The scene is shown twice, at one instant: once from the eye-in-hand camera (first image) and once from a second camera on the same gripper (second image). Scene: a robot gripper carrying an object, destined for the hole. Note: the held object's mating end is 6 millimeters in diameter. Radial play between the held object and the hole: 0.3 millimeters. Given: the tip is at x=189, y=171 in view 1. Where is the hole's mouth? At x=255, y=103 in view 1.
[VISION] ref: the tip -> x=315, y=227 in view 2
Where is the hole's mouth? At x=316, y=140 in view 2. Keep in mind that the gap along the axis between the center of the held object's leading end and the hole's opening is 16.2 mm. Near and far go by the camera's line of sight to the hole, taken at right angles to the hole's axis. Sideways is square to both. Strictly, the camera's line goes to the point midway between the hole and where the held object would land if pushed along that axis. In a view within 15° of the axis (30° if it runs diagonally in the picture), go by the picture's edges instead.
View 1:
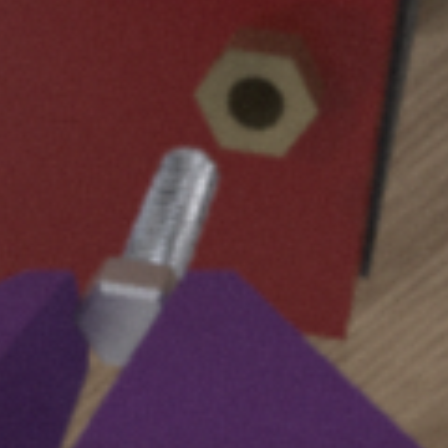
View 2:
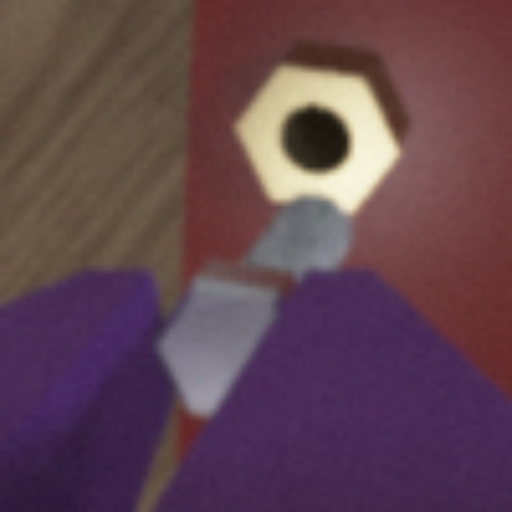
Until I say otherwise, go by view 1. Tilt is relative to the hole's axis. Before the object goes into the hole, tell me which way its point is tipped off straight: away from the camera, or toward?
Toward

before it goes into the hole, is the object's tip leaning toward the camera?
yes
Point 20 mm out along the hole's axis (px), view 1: x=218, y=192
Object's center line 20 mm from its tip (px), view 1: x=140, y=300
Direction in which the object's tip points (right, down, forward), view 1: [0.02, -0.62, 0.78]
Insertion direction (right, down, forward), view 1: [0.00, -0.53, 0.85]
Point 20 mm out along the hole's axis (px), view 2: x=254, y=247
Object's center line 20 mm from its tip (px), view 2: x=247, y=331
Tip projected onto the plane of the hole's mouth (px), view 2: x=359, y=142
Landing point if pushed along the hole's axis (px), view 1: x=222, y=102
